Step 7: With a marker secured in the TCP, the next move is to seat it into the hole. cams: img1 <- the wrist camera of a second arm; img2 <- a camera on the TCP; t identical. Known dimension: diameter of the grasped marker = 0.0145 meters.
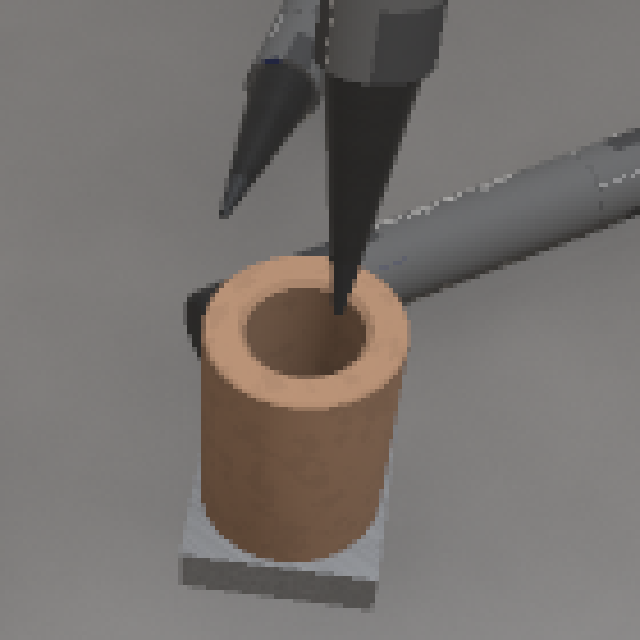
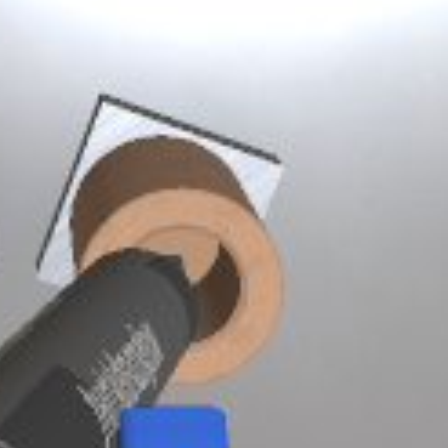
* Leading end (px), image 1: (338, 313)
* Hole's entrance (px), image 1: (305, 327)
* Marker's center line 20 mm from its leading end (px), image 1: (358, 173)
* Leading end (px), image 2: (177, 259)
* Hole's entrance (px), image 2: (180, 289)
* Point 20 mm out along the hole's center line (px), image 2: (195, 337)
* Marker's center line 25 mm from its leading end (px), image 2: (147, 295)
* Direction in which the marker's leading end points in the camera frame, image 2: [0.23, -0.10, 0.97]
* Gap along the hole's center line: 1 mm
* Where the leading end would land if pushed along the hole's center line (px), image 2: (176, 257)
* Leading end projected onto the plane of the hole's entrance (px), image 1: (337, 318)

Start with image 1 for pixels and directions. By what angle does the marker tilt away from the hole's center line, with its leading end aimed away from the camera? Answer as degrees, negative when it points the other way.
-14

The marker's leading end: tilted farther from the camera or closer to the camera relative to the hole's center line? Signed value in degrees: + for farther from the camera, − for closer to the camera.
-14

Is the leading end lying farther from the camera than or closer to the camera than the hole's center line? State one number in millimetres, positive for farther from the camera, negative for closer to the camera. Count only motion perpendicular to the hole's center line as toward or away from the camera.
2

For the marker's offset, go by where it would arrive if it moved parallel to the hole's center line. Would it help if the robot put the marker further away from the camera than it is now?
No

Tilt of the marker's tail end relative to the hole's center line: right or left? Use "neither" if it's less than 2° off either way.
neither
